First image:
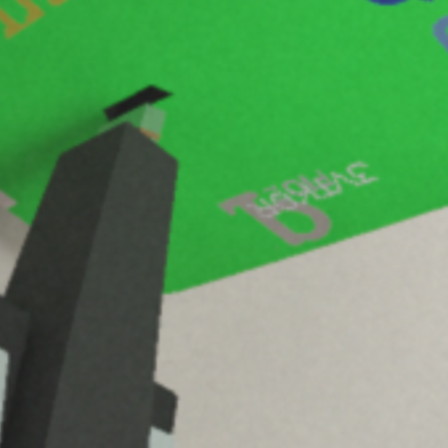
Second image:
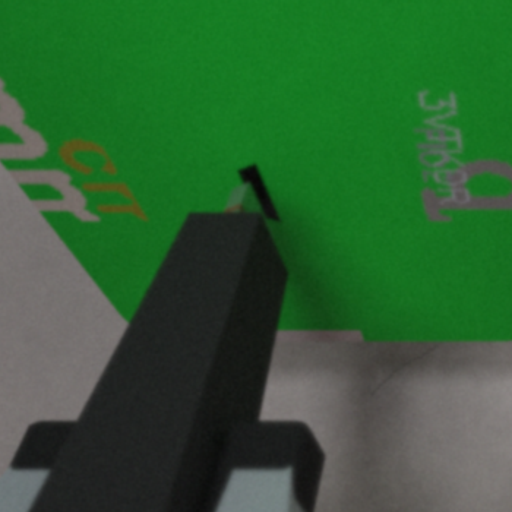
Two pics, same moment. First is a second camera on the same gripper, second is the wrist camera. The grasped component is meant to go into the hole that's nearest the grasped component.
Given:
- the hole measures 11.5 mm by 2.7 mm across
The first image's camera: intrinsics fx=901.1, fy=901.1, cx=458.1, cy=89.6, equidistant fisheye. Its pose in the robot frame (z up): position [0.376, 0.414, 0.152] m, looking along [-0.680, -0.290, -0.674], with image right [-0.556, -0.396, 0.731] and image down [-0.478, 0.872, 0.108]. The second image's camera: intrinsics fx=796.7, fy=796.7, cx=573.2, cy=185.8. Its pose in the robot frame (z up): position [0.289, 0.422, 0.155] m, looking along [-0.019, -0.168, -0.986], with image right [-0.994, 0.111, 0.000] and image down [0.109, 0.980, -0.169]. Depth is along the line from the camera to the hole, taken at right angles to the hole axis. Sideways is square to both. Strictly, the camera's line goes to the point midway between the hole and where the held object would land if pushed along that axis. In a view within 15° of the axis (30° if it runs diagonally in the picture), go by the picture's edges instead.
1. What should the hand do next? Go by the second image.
It's lined up and straight, so push it straight in.
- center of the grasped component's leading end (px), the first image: [129, 120]
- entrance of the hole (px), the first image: [134, 103]
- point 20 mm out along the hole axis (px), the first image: [93, 247]
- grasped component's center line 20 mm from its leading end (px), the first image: [88, 267]
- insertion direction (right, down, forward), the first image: [0.00, -0.75, 0.66]
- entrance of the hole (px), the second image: [258, 194]
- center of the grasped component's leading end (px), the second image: [253, 209]
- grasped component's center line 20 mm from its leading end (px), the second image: [204, 350]
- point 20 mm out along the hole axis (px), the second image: [211, 330]
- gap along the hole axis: 2.6 mm
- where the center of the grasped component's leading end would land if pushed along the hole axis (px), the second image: [258, 194]
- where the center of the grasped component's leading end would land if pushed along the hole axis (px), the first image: [134, 103]
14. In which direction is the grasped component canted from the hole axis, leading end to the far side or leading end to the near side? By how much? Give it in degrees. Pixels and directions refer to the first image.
0 deg
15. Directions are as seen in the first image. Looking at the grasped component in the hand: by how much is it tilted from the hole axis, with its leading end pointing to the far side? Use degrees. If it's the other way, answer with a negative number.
0
